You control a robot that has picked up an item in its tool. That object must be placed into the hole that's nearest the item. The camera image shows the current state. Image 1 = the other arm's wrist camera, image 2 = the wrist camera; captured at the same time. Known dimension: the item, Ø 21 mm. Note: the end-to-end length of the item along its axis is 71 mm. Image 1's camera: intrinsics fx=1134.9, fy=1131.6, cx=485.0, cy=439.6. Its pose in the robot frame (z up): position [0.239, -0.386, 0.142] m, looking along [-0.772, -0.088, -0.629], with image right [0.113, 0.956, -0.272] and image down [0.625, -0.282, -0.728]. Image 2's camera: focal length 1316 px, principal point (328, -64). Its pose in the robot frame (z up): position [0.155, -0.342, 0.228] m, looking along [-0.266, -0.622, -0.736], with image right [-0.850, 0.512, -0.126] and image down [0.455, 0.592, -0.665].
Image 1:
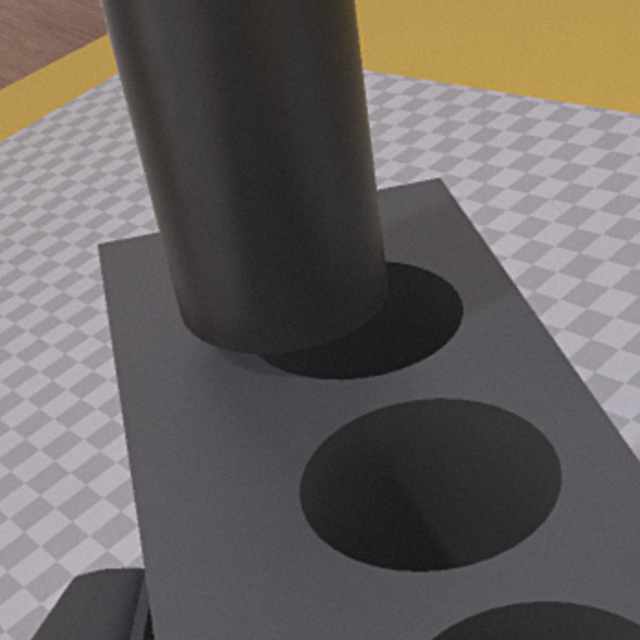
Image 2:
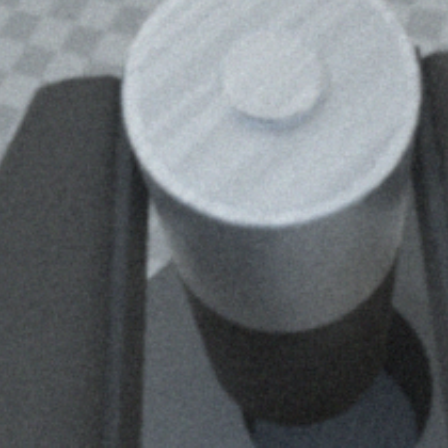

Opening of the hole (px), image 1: (355, 315)
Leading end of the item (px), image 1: (285, 297)
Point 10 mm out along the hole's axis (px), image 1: (343, 231)
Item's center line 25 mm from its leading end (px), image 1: (240, 55)
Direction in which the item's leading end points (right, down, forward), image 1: [0.05, 0.77, 0.63]
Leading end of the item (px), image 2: (296, 332)
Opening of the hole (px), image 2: (335, 384)
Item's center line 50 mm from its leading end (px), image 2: (281, 181)
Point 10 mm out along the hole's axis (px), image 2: (335, 365)
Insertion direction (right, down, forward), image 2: [0.01, 0.51, 0.86]
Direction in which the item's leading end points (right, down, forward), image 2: [0.01, 0.51, 0.86]
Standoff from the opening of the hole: 3.7 mm
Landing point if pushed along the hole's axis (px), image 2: (297, 340)
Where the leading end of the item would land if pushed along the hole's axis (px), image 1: (291, 328)
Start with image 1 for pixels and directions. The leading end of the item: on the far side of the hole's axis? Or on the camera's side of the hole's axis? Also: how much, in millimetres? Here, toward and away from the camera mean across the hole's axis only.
Camera's side, 0.6 mm
